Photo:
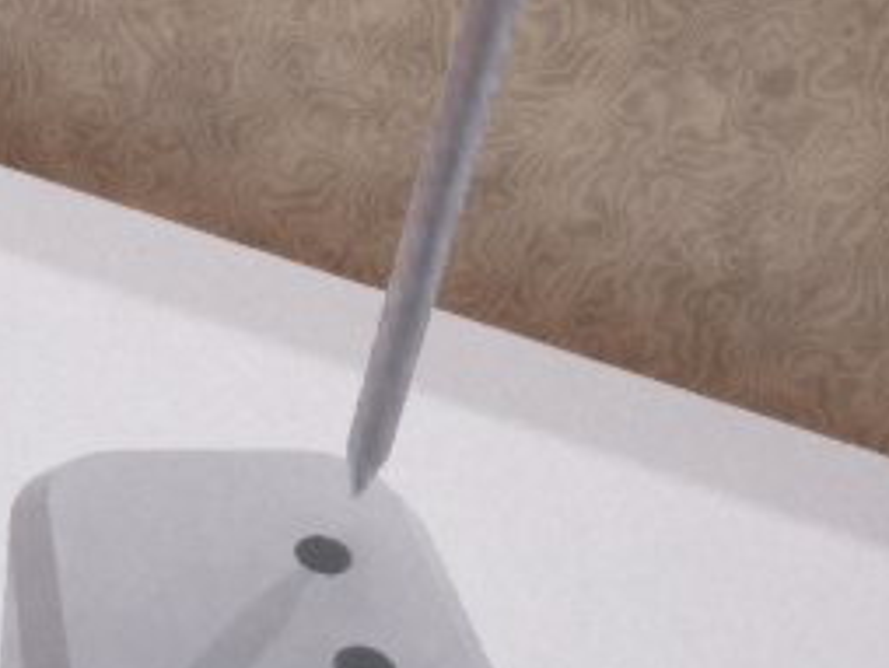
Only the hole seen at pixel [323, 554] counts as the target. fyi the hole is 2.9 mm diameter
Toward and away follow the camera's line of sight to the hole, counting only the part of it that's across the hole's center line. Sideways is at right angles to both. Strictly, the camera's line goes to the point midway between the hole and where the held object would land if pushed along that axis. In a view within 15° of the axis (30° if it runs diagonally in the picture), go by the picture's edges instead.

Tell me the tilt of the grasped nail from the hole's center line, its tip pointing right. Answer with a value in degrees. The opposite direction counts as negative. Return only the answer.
0

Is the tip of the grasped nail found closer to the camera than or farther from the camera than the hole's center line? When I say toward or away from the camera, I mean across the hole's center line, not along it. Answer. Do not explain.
farther

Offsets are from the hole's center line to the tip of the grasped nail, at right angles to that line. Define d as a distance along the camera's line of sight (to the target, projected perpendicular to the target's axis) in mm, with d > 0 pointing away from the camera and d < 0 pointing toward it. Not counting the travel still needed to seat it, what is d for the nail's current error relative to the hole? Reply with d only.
3.0

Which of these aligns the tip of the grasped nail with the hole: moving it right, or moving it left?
left

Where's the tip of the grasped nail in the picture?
(354, 498)

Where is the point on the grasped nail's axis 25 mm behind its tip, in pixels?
(488, 17)

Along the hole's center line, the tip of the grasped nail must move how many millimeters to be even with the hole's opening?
1.6 mm
